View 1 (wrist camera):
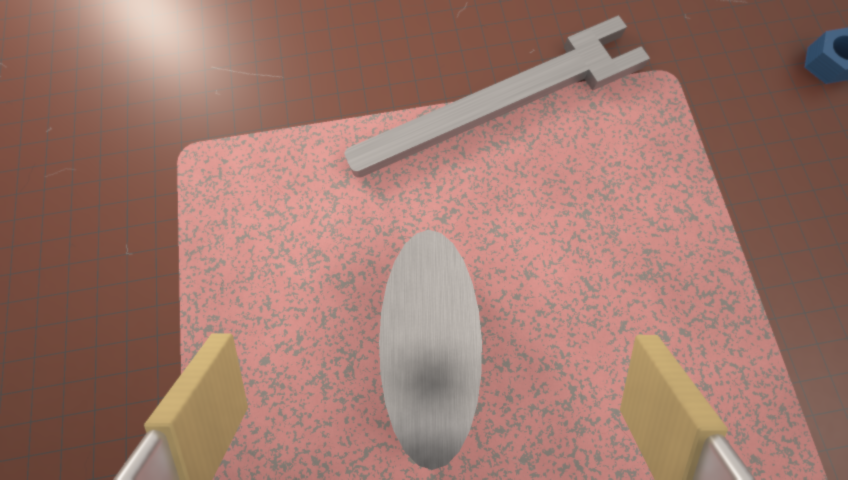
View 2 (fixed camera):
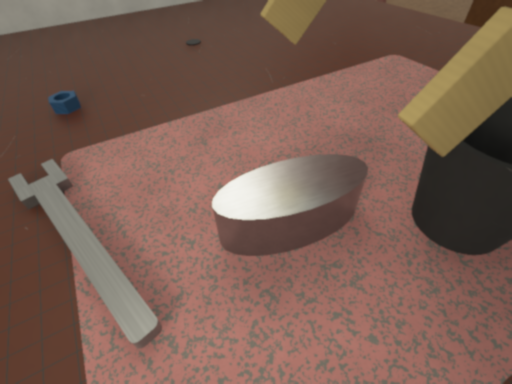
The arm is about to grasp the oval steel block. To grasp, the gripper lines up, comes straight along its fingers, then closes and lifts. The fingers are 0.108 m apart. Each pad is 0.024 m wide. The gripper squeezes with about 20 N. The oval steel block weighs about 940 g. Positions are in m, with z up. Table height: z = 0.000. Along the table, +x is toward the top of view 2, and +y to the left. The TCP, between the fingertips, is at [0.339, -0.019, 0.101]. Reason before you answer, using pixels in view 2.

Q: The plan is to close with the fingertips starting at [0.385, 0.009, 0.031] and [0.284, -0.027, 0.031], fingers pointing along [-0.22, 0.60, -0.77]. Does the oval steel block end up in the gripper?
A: Open fingertips: [264, 139] and [345, 261]
Their height above the table: 0.031 m
Way in: clear.
The fingers overlap it by 0.016 m from their tips.
Width at the pads: 0.042 m
Once gripped, the pads press on it head-on.
Weight: about 940 g
Center of mass: [292, 203]
The pads can hold that.
Answer: Yes
